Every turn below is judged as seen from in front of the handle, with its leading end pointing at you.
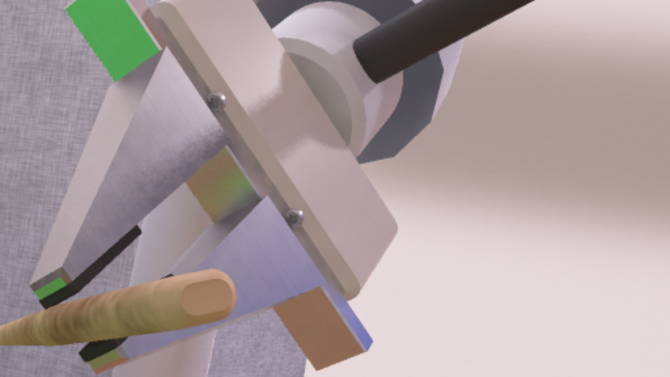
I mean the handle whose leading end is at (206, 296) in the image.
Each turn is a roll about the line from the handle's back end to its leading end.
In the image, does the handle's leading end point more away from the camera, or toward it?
Toward
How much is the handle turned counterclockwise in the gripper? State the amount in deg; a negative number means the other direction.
-26
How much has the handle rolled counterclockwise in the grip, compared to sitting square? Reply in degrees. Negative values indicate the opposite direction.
-26
